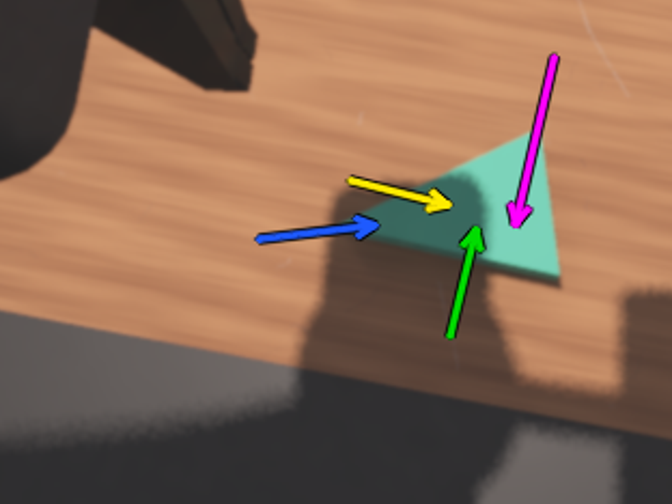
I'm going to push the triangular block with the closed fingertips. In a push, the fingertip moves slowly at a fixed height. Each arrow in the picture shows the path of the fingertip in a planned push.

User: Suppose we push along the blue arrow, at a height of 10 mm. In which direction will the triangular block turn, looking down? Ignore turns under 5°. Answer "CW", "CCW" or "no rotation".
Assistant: no rotation
